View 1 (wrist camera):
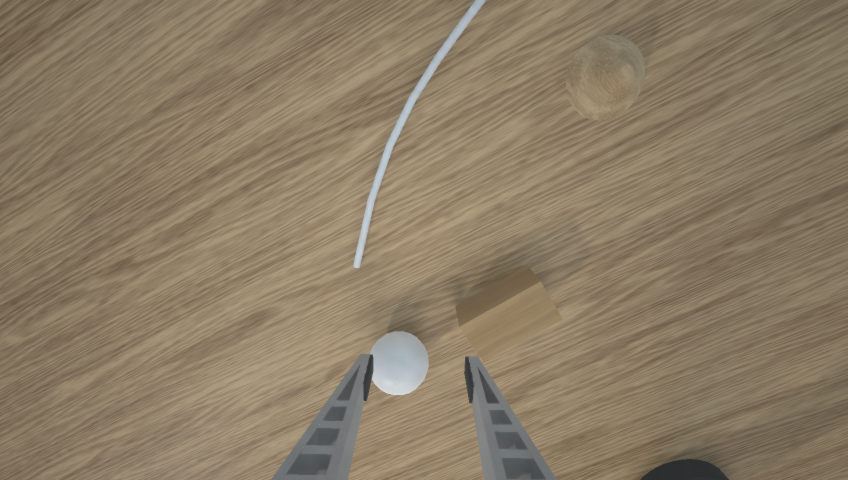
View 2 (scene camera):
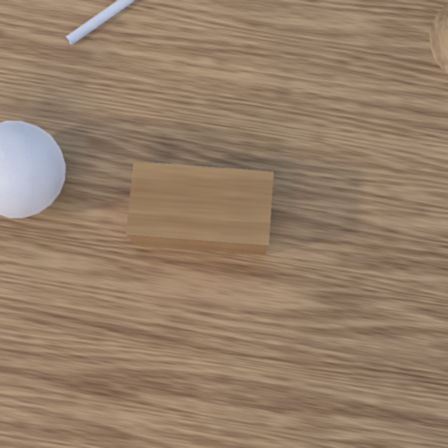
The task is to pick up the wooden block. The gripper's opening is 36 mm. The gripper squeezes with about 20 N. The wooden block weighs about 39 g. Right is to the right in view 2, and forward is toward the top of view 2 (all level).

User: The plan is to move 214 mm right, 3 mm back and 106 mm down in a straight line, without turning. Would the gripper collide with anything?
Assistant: No
